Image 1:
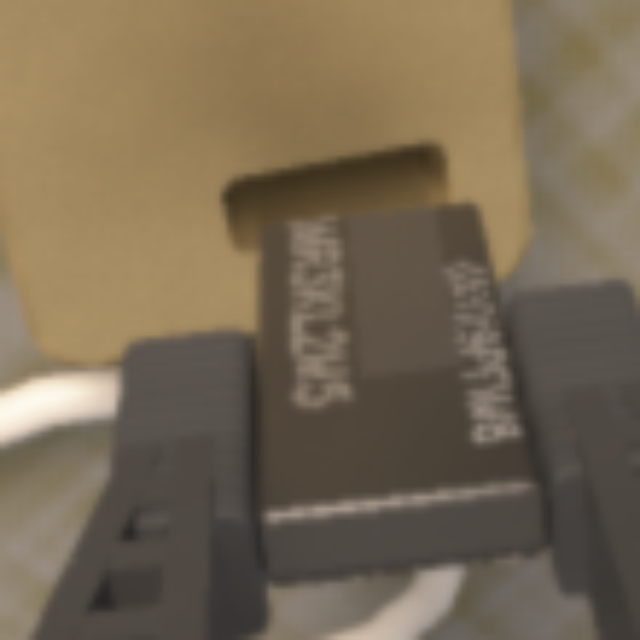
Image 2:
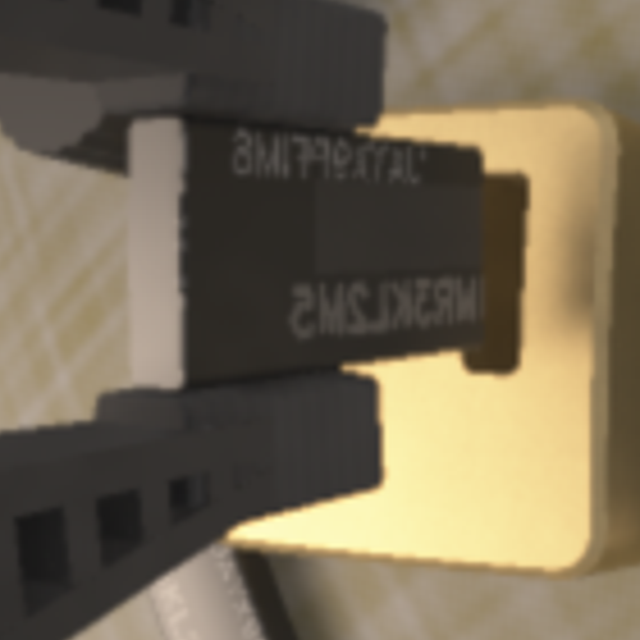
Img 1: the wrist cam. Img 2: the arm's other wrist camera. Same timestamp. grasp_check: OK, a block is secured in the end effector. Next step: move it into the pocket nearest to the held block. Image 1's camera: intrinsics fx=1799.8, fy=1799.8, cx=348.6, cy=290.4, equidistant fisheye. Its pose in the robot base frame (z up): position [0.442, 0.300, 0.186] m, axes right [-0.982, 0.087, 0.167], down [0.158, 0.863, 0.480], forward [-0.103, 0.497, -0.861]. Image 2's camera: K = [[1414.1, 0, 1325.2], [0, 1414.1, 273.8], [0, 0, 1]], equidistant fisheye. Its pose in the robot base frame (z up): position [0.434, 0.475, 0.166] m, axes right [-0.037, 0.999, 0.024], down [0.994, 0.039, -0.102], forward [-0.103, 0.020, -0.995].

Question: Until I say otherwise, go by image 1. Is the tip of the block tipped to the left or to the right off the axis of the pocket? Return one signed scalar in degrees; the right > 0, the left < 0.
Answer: 7

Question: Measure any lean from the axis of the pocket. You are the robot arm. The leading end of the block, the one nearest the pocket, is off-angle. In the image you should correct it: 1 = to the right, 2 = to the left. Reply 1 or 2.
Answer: 2

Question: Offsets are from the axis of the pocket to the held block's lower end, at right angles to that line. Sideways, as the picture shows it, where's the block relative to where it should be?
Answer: Too far right

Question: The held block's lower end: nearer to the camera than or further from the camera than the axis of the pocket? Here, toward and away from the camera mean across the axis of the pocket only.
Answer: Further

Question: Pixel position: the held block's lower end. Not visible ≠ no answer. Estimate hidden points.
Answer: (371, 244)

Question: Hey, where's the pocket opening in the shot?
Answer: (337, 197)

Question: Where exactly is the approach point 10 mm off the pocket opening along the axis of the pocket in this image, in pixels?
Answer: (354, 242)

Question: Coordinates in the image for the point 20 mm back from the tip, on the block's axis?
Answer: (383, 350)

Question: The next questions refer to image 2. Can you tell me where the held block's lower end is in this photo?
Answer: (458, 247)

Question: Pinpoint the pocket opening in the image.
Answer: (494, 272)

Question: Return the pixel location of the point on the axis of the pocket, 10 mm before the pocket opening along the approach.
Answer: (447, 263)

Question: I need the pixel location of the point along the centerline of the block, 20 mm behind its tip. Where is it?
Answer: (348, 249)

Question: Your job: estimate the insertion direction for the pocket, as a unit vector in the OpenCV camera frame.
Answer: [-0.02, 0.10, 0.99]

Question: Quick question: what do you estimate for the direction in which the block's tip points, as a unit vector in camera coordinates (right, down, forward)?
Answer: [-0.01, -0.03, 1.00]

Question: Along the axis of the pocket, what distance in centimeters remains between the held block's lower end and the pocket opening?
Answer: 0.95 cm

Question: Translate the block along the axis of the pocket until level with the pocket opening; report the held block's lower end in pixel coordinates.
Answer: (501, 257)

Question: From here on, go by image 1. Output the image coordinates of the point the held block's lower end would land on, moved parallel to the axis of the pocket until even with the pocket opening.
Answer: (355, 202)
